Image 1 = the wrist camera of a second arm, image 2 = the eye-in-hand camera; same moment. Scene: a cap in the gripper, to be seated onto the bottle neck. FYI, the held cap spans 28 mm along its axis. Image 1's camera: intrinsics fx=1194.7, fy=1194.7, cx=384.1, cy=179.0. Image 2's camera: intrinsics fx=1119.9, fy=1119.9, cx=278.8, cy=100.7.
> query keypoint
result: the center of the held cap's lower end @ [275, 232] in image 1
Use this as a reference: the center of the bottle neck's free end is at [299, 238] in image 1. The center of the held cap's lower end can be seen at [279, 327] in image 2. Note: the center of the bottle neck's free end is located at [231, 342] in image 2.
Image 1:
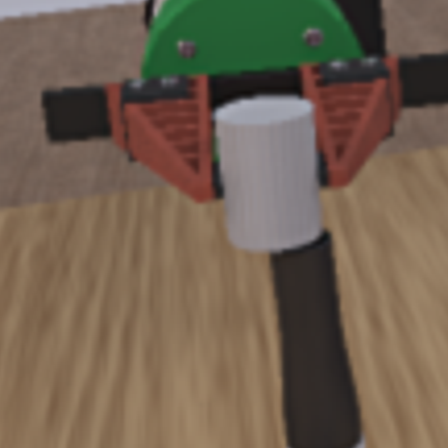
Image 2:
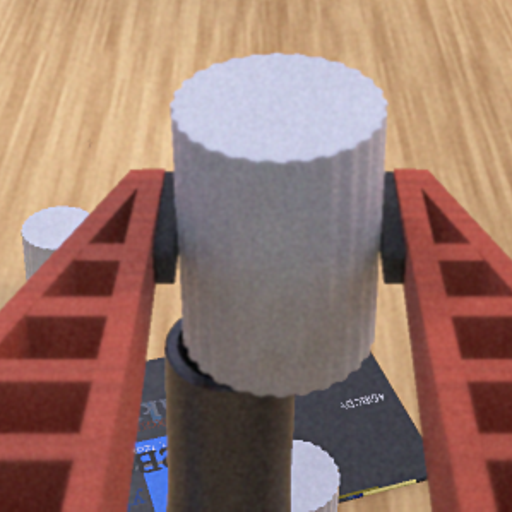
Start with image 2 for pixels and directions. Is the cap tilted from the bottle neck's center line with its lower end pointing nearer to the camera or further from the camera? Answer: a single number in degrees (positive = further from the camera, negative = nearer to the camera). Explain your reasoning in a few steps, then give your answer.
If it were straight, the cap would be seen about 49° from end-on
It's seen about 49° from end-on
Its tail end leans 49 - 49 = 0°
=> 0
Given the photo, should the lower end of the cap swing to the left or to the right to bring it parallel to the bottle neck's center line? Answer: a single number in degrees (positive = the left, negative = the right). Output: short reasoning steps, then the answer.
Lower end at [279, 327]
20 mm back along its center line: [279, 175]
If it were straight, that would be at [285, 175]
The difference has a component of 6.4 px to the left
At about 9.89 px/mm, that's 6.4 / 9.89 = 0.6 mm
Its tail end leans asin(0.6 / 20) = 2° that way, so its lower end points to the right
=> 2
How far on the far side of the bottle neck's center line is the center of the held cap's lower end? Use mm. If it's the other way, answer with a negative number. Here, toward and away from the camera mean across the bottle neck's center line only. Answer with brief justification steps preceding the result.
Image 2: lower end at [279, 327], bottle neck at [231, 342]
Image 1: lower end at [275, 232], bottle neck at [299, 238]
Let g be the gap along the axis, d the offset away from image 2's camera, and s the offset to the right in image 2
s ≈ 5.2 mm
In image 2 it looks 1.7 mm out along the axis: 0.75 g + 0.67 d - 0.02 s = 1.7
In image 1 it looks 1.9 mm out along the axis: 0.92 g - 0.38 d - 0.01 s = 1.9
Solving: g = 2.2 mm, d = 0.2 mm
=> 0.2
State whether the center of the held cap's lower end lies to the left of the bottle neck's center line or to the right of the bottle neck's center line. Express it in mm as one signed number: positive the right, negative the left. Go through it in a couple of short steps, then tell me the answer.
Lower end at [279, 327], bottle neck at [231, 342]
Gap along the axis ≈ 2.2 mm
Pushed straight on, it lands at [278, 342]
Its miss has a component of 47.0 px to the right
Scale that way ≈ 9.02 px/mm
Offset = 47.0 / 9.02 = 5.2 mm
=> 5.2
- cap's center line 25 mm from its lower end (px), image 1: [265, 125]
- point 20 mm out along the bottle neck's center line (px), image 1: [289, 154]
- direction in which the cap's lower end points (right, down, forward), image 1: [0.06, 0.94, 0.33]
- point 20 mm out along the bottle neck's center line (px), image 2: [233, 192]
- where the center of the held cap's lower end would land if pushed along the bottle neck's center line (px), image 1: [276, 241]
